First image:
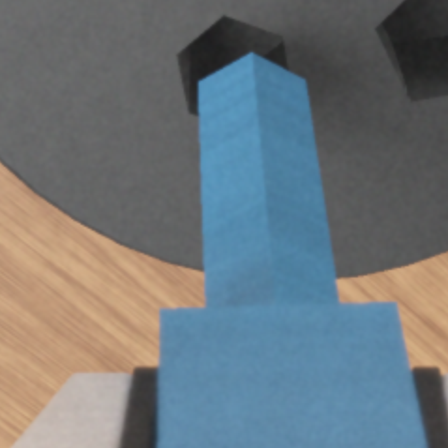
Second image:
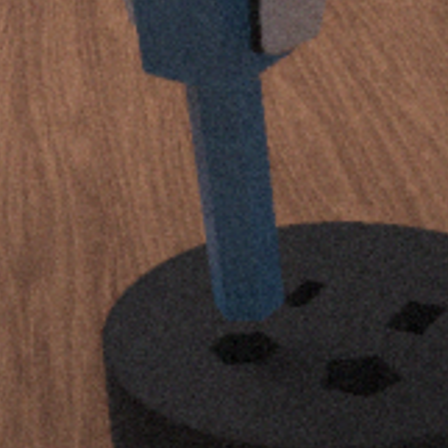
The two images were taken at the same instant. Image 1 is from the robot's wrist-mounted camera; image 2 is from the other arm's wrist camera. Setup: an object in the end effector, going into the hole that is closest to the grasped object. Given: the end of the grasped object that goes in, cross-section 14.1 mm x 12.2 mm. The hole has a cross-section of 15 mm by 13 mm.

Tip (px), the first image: x=252, y=109
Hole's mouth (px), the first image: x=235, y=75
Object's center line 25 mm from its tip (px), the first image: x=262, y=224
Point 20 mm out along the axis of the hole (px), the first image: x=237, y=136
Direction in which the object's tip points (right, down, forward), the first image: [-0.06, -0.62, 0.78]
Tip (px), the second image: x=249, y=302
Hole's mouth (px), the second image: x=244, y=348
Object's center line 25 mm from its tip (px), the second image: x=236, y=195
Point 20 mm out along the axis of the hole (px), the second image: x=241, y=260
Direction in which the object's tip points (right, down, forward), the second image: [0.12, 0.78, 0.62]
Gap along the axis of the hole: 11 mm
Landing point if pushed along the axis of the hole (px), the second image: x=251, y=351
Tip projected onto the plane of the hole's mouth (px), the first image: x=250, y=76

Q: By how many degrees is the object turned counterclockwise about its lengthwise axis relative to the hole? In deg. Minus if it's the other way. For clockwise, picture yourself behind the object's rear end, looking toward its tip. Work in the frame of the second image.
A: -9

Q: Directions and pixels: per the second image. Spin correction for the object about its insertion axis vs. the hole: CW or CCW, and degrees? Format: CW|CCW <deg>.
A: CCW 9

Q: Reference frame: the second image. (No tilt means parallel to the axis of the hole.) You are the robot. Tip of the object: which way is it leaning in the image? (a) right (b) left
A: a

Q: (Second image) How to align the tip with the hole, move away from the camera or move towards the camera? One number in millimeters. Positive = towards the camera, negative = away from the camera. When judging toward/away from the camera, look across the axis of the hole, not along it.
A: -1

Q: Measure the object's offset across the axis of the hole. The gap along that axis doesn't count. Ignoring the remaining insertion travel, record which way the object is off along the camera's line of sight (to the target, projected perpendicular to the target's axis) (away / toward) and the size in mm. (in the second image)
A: Toward, 1 mm

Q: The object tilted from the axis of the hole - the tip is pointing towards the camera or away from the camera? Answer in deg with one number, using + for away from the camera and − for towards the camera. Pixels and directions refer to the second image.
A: 6

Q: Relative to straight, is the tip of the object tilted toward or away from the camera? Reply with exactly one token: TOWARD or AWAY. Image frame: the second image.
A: AWAY

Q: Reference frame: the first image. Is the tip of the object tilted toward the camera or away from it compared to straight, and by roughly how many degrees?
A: Toward the camera, 7°
